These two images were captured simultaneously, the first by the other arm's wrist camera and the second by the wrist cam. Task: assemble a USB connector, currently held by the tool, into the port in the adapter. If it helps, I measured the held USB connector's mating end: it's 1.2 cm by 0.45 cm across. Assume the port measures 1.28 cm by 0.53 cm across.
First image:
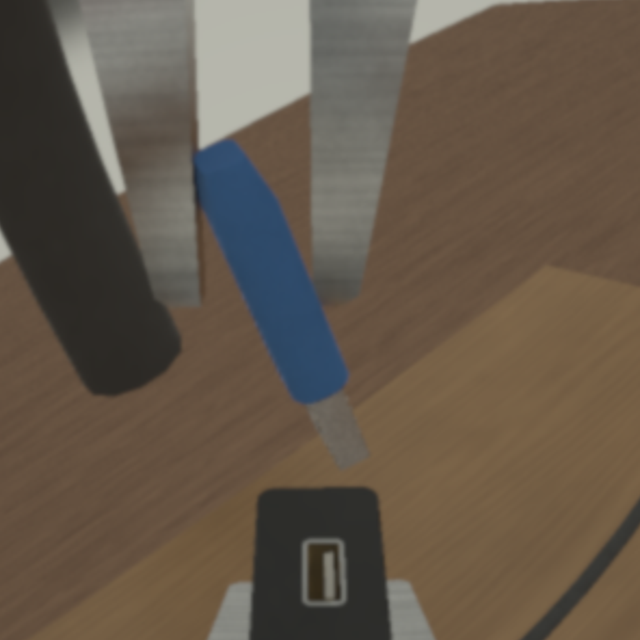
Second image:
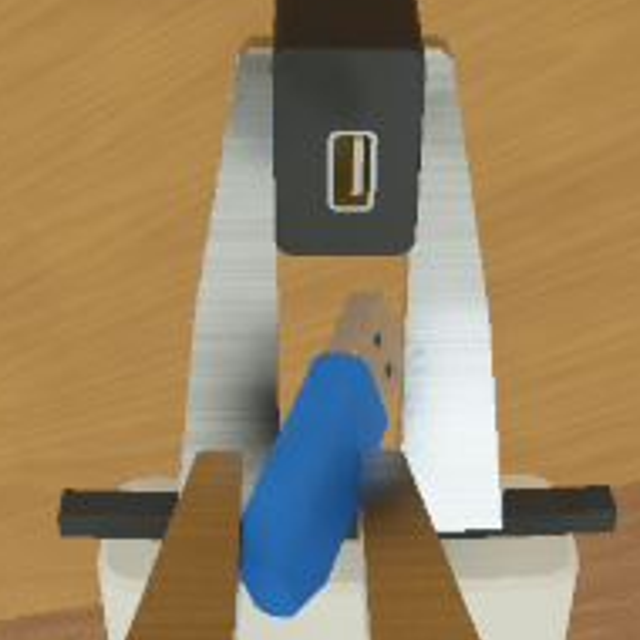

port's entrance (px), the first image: (323,571)
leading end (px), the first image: (341,439)
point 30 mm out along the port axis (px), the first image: (321,421)
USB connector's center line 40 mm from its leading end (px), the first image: (227,177)
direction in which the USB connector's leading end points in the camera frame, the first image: [0.32, 0.79, 0.52]
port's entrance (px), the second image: (352,171)
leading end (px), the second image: (378,324)
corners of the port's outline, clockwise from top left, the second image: (334,135), (371,135), (369,206), (333,206)
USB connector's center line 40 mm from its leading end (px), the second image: (275,571)
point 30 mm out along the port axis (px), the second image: (359,314)
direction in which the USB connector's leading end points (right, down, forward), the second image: [0.30, -0.52, 0.80]
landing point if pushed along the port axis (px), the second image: (369,186)
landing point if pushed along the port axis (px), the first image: (340,583)

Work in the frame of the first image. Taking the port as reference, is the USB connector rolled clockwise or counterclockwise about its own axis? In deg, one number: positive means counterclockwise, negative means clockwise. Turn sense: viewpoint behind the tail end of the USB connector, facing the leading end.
17.2

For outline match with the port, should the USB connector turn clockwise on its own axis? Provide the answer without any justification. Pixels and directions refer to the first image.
yes

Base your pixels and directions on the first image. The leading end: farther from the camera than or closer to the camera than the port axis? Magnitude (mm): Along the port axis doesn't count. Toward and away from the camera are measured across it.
closer, 2.6 mm

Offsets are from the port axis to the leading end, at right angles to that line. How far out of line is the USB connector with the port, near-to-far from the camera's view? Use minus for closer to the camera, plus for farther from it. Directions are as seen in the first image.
-2.6 mm

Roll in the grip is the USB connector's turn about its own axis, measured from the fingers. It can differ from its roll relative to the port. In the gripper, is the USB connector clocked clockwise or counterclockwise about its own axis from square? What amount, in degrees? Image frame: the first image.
counterclockwise, 17.5°

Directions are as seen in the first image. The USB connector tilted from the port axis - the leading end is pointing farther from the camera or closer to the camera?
farther

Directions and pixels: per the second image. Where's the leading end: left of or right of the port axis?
right

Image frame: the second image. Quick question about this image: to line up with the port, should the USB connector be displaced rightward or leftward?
It should be displaced leftward.
